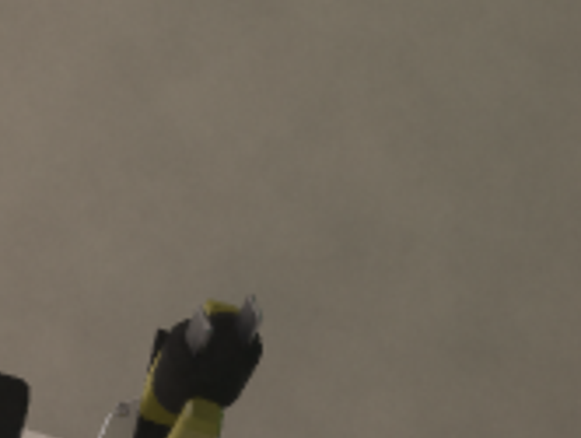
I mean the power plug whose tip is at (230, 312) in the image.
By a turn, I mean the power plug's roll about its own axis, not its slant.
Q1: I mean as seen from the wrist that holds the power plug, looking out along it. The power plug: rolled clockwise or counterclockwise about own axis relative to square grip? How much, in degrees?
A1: Clockwise, 30°

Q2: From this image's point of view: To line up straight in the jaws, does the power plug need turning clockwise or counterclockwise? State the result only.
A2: Clockwise

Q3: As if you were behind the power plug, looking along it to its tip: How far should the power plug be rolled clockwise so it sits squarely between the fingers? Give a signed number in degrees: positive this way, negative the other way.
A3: -30

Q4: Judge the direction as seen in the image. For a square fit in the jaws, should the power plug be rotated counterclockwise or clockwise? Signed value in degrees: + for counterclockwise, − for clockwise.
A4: -30
